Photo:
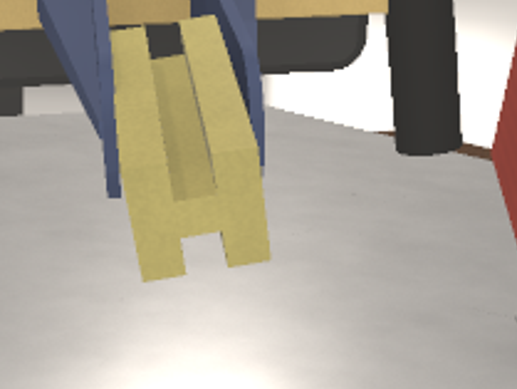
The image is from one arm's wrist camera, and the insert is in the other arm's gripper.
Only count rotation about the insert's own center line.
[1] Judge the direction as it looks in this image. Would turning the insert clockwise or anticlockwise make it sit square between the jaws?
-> Clockwise

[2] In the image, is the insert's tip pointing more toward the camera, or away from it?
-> Toward

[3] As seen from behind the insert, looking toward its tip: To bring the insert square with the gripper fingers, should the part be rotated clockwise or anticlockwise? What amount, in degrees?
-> Anticlockwise, 7°

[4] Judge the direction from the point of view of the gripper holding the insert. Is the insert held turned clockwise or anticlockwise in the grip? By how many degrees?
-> Clockwise, 7°
